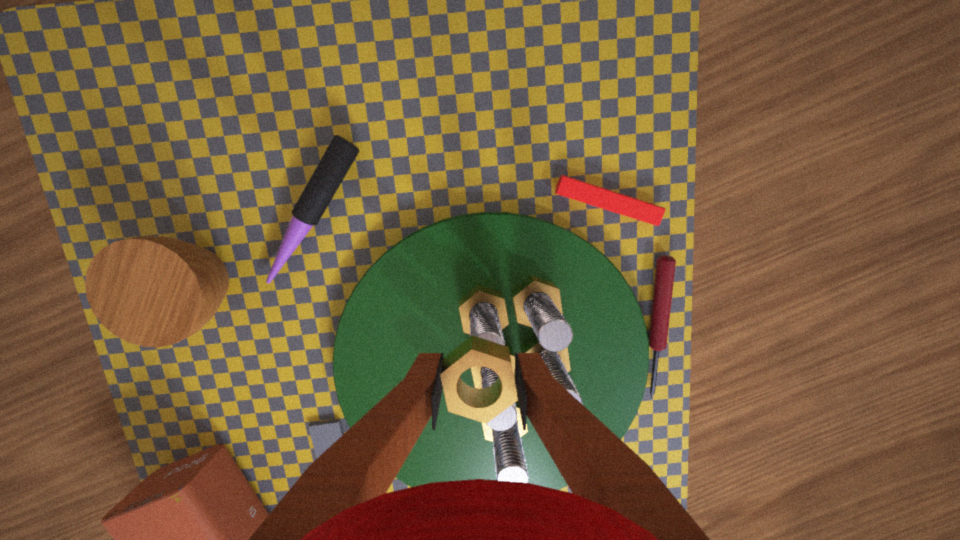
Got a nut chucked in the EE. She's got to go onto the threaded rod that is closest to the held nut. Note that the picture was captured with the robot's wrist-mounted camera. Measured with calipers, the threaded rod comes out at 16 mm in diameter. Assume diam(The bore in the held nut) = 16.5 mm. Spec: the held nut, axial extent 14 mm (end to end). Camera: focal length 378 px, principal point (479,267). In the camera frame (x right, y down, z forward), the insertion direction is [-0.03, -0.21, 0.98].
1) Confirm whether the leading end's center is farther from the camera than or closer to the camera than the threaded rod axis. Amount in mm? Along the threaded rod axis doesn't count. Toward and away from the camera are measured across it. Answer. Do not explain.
Closer, 0.6 mm
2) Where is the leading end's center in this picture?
(479,369)
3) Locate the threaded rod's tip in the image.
(487,348)
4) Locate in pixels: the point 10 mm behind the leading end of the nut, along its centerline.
(479,382)
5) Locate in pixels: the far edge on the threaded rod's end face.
(489,363)
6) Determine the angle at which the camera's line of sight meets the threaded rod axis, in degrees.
24°
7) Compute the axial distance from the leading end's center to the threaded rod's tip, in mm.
19.9 mm
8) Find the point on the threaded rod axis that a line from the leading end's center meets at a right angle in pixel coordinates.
(490,369)
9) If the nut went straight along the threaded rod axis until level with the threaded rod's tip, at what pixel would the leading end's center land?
(478,348)
